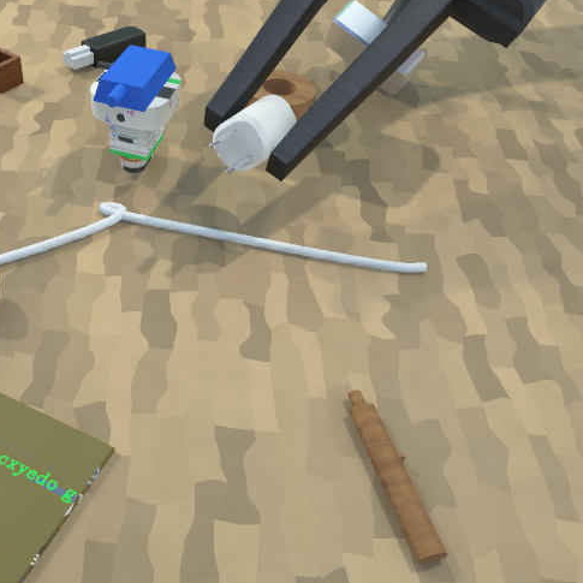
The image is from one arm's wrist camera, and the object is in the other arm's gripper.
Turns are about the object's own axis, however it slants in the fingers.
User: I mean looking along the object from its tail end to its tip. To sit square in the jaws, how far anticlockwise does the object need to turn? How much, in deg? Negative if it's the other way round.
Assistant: -27.8
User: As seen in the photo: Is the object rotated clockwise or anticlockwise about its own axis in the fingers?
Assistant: Clockwise
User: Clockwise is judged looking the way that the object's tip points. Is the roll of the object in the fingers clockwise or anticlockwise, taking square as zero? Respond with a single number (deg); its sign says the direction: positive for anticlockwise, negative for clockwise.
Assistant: 27.8
